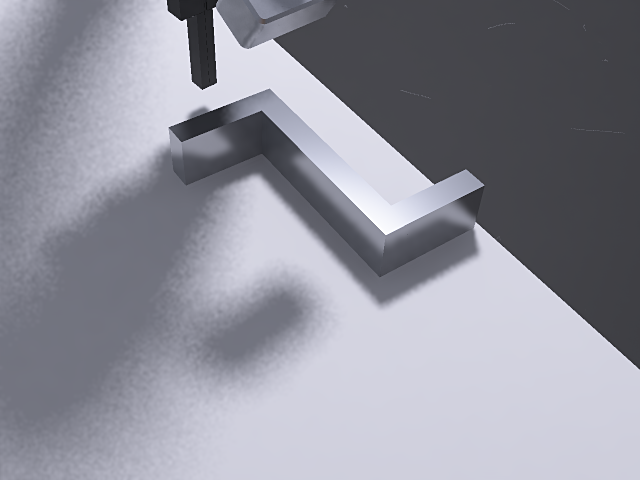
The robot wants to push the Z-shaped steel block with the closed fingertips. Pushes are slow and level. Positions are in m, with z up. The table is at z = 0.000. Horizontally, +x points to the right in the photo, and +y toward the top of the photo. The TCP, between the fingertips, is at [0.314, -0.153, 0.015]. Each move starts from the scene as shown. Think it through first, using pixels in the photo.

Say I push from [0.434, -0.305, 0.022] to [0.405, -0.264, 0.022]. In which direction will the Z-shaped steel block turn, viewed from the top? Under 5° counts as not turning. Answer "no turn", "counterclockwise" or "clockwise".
Center of mass: [321, 177]
Path: [424, 275] to [360, 211]
Looking along the push, its line passes 0.001 m left of the center of mass.
That leaves almost no lever to turn it.
Answer: no turn

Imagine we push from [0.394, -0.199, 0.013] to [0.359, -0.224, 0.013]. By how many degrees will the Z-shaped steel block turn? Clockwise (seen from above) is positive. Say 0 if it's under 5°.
Center of mass: [321, 177]
Path: [337, 141] to [274, 168]
Looking along the push, its line passes 0.023 m right of the center of mass.
Pushing on the right turns it counterclockwise.
Answer: -18

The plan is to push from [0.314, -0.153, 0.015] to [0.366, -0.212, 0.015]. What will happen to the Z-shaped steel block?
Center of mass: [321, 177]
Path: [204, 84] to [286, 151]
Looking along the push, its line passes 0.001 m right of the center of mass.
That leaves almost no lever to turn it.
Answer: It slides along with almost no turn.

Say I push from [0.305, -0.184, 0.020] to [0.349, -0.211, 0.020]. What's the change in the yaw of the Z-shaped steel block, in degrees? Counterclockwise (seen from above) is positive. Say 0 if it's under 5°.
Center of mass: [321, 177]
Path: [182, 109] to [257, 142]
The line of the push goes through the center of mass.
That leaves almost no lever to turn it.
Answer: 0

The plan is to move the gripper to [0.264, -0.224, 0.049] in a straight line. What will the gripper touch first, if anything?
Path of the gripper's tip: [204, 84] to [90, 112]
Height above the table: 0.015 m to 0.049 m
Nothing is in the way.
Answer: Nothing
